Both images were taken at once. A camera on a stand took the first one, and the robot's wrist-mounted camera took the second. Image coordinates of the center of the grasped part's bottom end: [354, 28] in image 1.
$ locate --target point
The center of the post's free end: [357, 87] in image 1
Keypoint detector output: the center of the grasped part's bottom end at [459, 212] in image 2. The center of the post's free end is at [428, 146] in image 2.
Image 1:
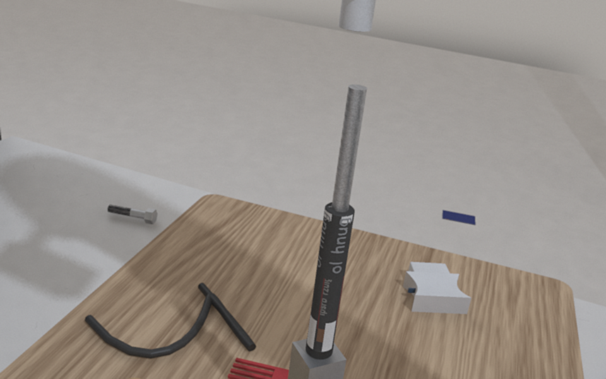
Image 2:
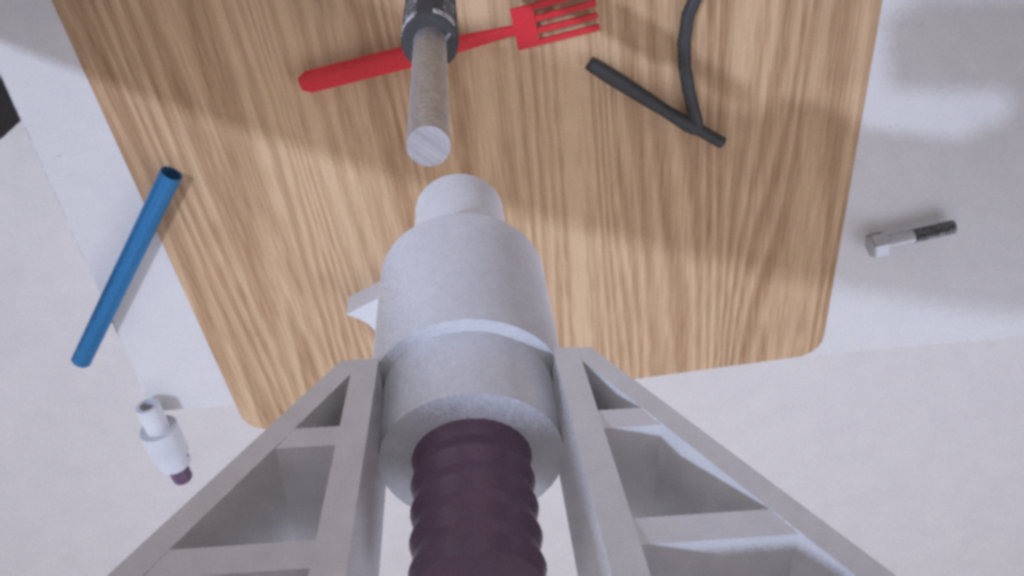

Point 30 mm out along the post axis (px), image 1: [368, 14]
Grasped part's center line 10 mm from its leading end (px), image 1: [358, 3]
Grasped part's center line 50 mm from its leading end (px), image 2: [471, 458]
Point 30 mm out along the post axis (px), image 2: [427, 234]
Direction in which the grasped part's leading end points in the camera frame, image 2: [-0.07, -0.59, 0.81]
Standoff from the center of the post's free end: 2.4 cm
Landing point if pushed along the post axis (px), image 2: [455, 146]
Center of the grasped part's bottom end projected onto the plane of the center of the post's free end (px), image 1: [347, 84]

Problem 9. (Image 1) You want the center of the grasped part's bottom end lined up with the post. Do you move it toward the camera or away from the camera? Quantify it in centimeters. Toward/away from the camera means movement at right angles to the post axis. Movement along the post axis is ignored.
Toward, 0.2 cm

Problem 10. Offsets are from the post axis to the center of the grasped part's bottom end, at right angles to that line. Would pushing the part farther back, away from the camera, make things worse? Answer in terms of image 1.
Yes

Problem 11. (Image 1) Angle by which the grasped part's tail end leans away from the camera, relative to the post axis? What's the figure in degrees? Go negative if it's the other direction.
0

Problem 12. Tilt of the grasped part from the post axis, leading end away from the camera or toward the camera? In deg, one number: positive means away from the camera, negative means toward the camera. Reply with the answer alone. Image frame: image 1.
0
